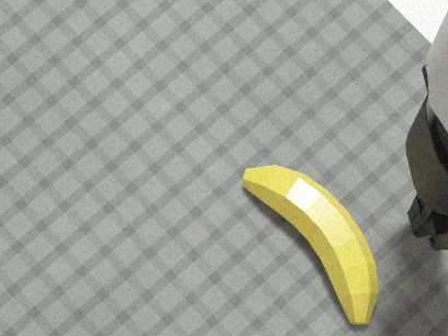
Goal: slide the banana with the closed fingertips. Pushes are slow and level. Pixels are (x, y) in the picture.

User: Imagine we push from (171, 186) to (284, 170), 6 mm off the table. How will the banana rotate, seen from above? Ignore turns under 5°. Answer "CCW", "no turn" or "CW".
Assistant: CW
